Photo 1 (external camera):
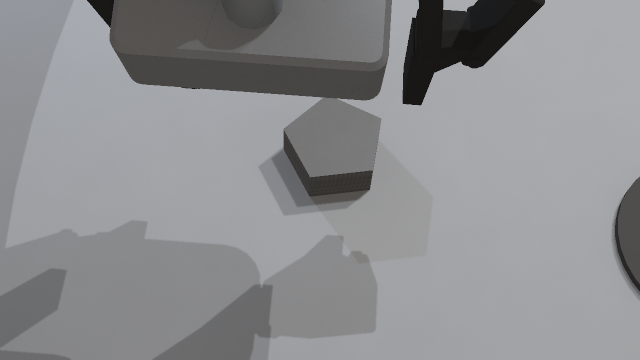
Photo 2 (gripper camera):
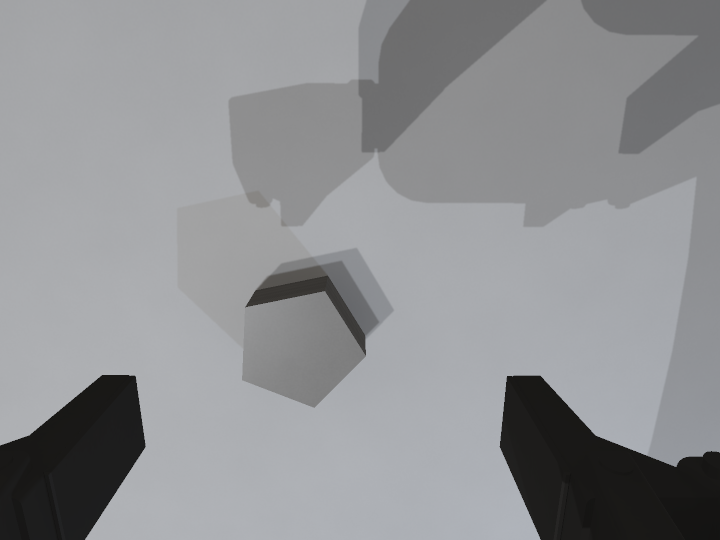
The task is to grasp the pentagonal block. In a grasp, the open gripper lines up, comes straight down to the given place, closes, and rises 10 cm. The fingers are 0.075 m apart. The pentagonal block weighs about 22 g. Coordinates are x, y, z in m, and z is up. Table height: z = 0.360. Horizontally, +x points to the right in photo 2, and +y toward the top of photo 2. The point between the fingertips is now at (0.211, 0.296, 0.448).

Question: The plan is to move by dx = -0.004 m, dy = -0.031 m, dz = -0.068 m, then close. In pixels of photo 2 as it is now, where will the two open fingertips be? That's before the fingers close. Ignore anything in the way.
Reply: (222, 379) and (431, 379)

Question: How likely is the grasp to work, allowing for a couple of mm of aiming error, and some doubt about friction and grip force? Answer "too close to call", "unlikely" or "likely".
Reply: too close to call
